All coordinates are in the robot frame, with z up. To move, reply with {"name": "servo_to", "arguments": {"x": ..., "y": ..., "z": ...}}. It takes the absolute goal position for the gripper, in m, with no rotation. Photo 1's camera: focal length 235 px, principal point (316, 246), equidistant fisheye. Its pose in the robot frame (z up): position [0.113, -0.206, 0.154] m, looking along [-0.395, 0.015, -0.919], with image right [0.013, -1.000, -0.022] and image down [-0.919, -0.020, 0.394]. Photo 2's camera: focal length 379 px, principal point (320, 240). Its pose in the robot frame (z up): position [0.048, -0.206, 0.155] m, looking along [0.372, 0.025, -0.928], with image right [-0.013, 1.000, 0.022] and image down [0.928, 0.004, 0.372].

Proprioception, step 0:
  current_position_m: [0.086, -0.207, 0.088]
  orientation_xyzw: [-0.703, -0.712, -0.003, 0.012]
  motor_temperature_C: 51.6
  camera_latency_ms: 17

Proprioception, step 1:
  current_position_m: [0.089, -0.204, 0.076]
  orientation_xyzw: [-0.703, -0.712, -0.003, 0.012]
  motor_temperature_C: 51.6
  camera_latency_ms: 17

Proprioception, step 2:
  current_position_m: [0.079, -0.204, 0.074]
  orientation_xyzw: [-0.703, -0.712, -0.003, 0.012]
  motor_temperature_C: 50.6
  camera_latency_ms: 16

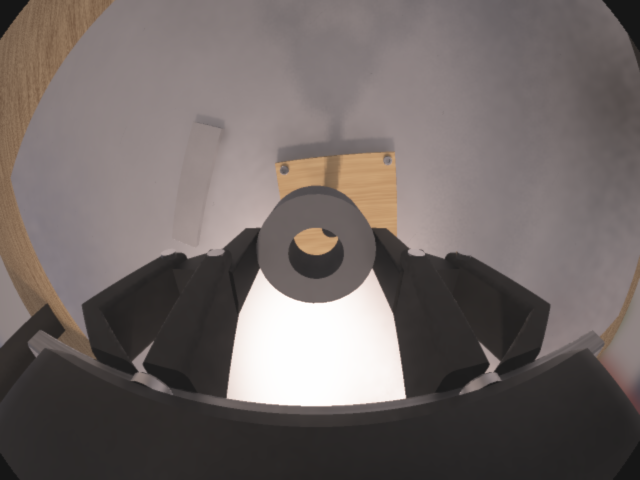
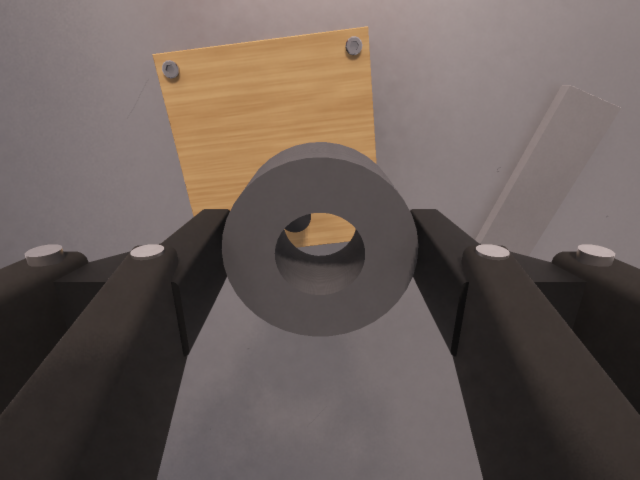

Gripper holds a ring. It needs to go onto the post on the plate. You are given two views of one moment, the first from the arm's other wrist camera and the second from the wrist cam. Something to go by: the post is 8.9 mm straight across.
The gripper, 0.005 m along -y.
{"name": "servo_to", "arguments": {"x": 0.079, "y": -0.209, "z": 0.074}}
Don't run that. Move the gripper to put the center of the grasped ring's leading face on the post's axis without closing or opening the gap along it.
{"name": "servo_to", "arguments": {"x": 0.080, "y": -0.211, "z": 0.074}}
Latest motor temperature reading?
50.6 C
